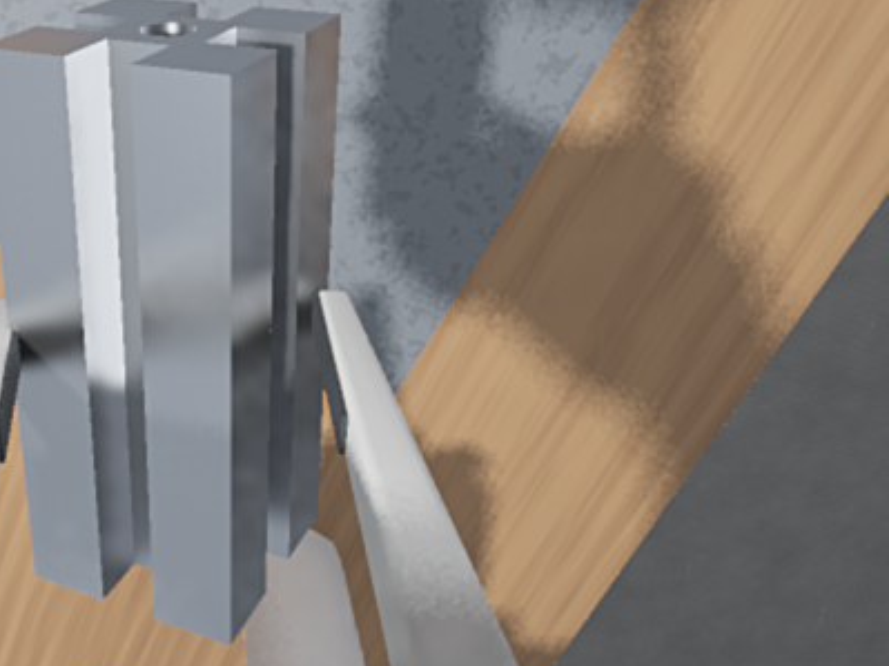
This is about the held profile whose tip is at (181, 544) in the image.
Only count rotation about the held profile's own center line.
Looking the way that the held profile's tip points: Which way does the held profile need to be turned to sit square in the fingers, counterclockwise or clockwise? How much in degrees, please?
counterclockwise, 29.0 degrees
